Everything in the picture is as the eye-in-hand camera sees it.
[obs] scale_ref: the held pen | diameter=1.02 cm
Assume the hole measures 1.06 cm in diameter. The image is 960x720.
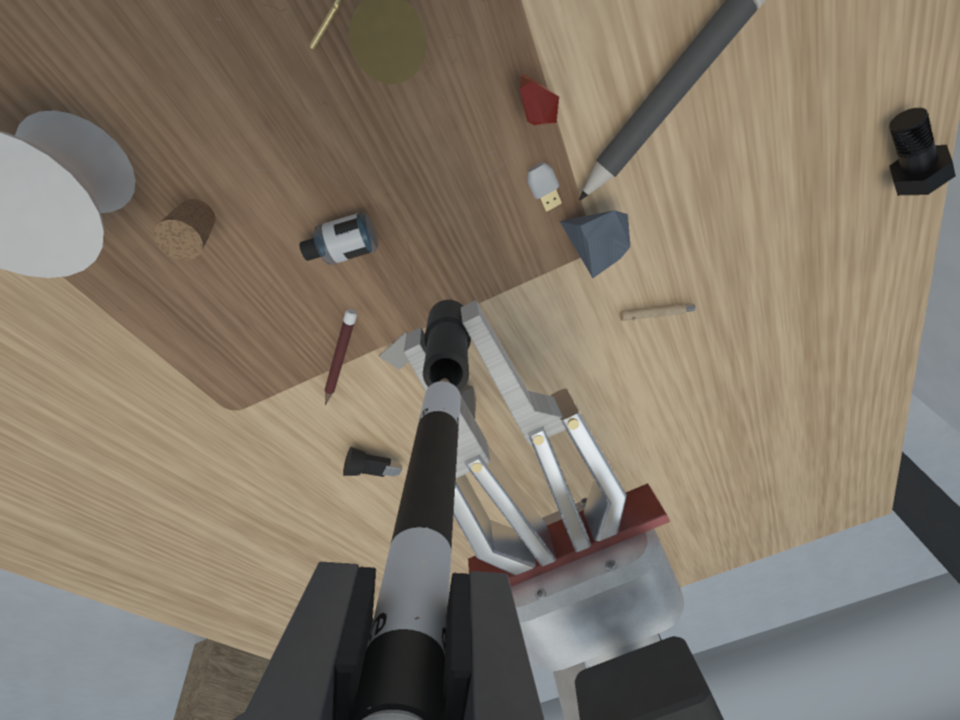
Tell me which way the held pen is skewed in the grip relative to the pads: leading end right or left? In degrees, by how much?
2 degrees right
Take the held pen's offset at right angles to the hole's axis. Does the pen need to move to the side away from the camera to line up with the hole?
No
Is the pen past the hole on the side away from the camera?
Yes
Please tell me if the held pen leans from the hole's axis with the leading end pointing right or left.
right
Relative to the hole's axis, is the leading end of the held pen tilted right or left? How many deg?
2 degrees right
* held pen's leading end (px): [445, 379]
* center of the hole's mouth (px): [445, 373]
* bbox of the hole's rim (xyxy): [428, 357, 463, 389]
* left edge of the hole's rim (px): [428, 372]
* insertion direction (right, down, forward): [-0.05, -0.36, 0.93]
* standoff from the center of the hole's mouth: 1.2 mm
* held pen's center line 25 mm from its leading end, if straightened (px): [443, 417]
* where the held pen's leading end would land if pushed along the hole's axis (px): [445, 377]
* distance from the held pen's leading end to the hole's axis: 1.4 mm
